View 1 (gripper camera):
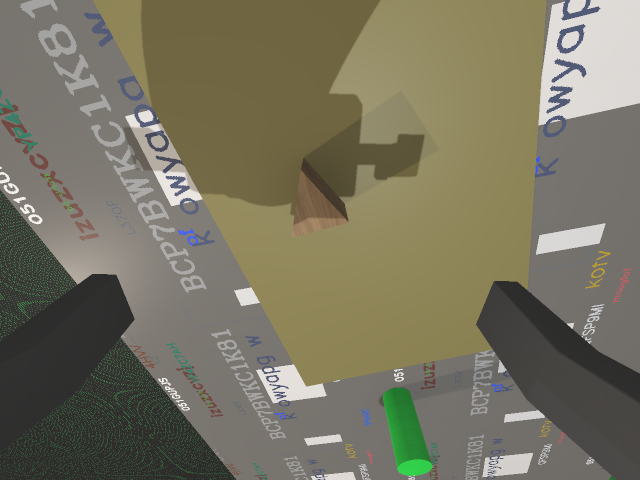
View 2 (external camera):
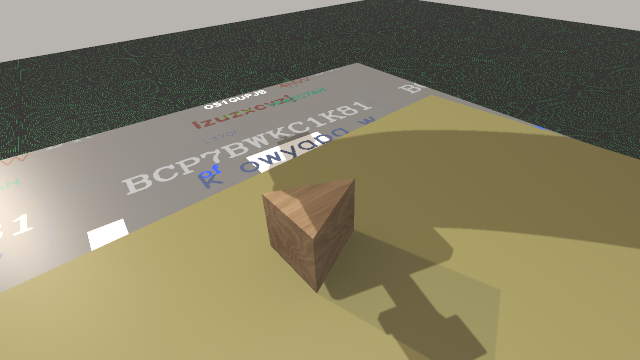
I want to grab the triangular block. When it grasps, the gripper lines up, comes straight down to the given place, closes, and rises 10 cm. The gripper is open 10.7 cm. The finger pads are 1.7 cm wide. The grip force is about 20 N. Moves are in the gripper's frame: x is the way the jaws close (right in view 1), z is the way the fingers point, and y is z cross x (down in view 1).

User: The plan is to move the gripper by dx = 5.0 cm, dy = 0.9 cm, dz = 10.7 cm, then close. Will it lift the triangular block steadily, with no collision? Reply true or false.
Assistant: false

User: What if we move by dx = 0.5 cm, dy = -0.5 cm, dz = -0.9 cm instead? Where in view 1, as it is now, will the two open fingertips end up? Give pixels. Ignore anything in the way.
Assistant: (116, 307) and (525, 314)

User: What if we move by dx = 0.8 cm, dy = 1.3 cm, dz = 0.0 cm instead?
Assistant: (165, 331) and (495, 335)
